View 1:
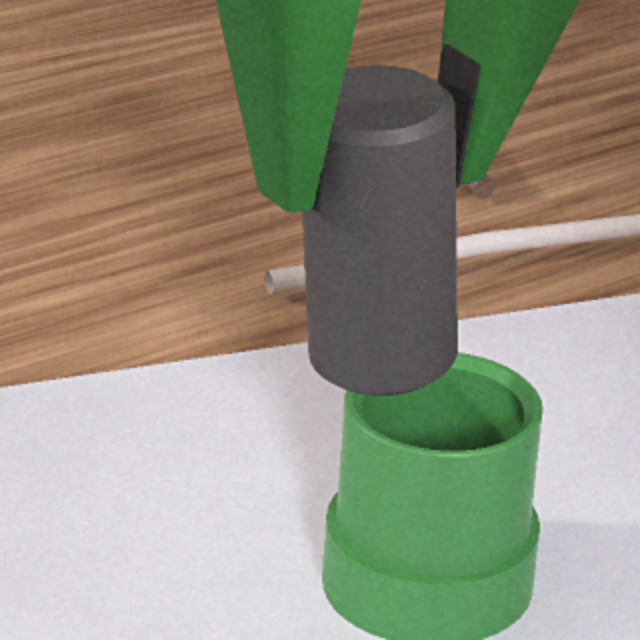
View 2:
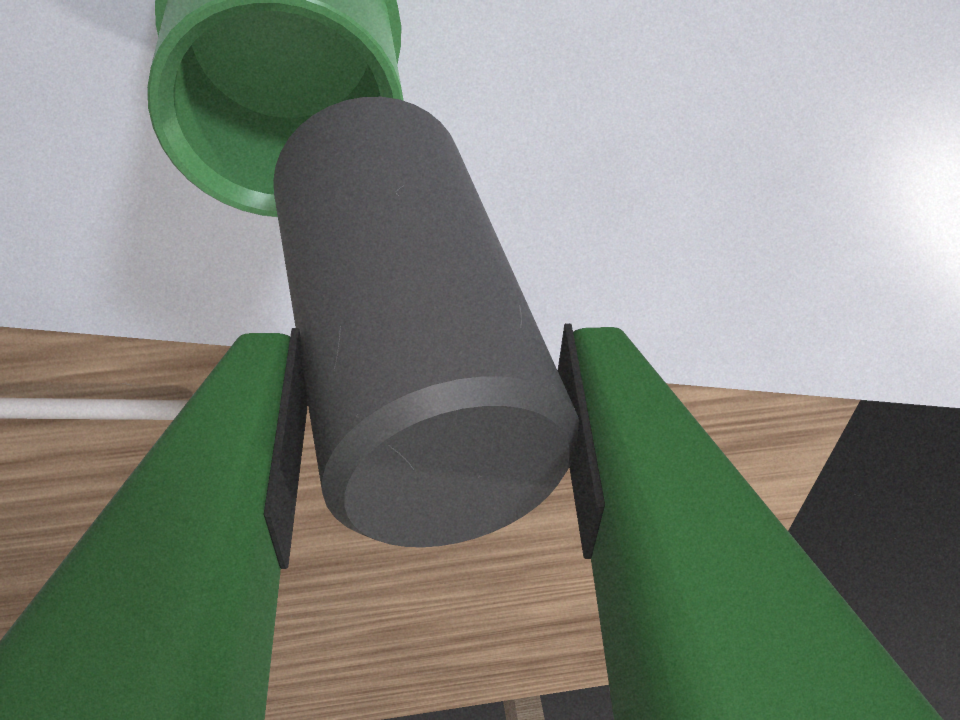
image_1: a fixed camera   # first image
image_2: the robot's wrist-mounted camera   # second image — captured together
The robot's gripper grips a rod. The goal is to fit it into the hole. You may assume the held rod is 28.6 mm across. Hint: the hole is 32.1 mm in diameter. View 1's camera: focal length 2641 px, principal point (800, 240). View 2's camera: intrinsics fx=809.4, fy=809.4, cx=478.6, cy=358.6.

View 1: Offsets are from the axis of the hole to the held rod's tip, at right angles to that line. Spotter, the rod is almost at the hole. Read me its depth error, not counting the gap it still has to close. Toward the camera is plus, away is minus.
+5 mm
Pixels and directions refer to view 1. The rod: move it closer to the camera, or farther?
Farther
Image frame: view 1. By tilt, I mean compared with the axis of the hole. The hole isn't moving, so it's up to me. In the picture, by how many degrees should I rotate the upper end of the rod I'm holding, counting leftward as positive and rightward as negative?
-5°
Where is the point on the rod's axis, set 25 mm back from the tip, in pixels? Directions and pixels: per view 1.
(380, 250)
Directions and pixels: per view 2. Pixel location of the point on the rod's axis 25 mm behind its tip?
(399, 281)
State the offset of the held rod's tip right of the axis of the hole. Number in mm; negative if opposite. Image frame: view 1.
-12
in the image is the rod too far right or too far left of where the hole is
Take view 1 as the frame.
too far left
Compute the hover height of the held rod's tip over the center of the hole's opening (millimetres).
12 mm
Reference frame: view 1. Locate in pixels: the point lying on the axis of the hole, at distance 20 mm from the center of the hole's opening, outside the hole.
(452, 313)
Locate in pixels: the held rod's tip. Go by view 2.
(367, 176)
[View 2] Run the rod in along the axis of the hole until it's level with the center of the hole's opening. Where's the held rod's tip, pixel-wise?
(363, 135)
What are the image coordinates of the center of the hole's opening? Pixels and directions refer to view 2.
(280, 117)
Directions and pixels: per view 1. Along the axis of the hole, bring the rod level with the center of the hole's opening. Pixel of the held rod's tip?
(380, 409)
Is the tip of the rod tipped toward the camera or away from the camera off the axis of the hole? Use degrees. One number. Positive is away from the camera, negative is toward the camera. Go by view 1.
+4
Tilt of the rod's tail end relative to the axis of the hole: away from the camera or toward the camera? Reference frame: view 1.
Toward
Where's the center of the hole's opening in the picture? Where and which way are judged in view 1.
(444, 400)
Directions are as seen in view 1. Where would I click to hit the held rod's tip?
(383, 359)
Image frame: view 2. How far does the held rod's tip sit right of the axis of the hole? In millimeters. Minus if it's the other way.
+13
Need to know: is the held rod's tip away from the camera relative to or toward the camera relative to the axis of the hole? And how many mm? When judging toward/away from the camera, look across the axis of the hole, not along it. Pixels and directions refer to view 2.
Away, 3 mm
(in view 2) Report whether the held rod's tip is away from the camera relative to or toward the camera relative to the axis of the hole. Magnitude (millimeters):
Away, 3 mm
